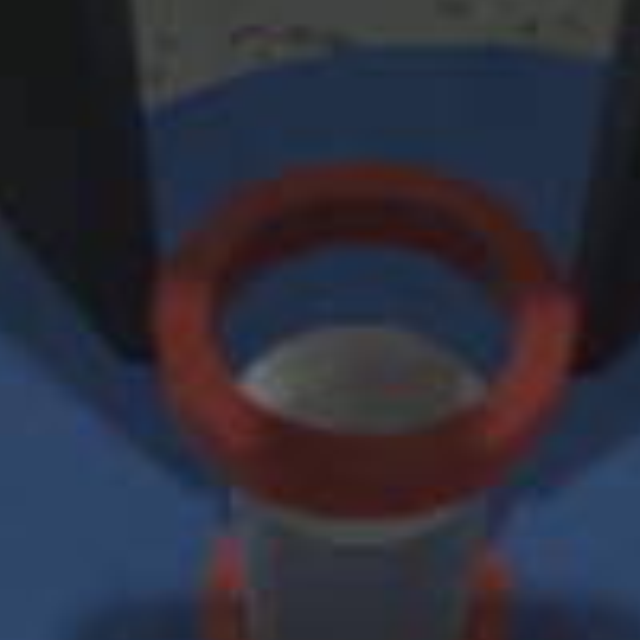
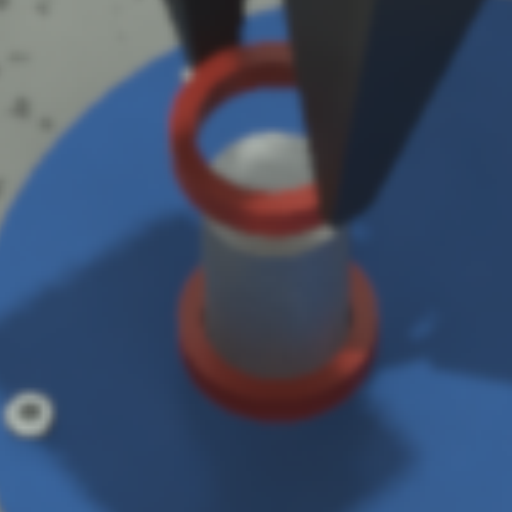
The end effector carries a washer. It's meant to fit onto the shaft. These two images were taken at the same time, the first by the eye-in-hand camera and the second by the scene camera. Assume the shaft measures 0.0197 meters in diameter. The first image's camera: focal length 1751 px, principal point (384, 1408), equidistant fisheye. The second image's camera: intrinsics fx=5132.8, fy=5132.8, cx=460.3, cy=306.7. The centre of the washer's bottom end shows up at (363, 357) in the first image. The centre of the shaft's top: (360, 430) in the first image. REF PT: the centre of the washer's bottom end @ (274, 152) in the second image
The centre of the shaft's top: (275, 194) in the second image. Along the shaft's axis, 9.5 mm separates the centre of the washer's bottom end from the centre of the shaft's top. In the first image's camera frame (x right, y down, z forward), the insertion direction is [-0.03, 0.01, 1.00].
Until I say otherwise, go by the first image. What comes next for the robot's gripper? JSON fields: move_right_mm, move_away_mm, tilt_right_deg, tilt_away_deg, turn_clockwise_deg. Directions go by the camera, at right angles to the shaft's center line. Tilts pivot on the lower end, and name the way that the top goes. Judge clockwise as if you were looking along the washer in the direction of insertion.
{"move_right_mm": 0.0, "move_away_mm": -0.1, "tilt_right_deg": 0, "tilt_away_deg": 0, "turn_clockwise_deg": 0}
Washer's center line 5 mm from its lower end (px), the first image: (364, 315)
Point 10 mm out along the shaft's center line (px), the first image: (363, 354)
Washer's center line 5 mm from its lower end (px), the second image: (274, 129)
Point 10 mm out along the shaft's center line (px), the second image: (273, 150)
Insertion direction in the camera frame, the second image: [-0.02, 0.55, 0.83]
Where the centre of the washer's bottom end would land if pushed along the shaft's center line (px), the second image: (275, 194)
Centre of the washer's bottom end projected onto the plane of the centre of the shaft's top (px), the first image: (361, 428)
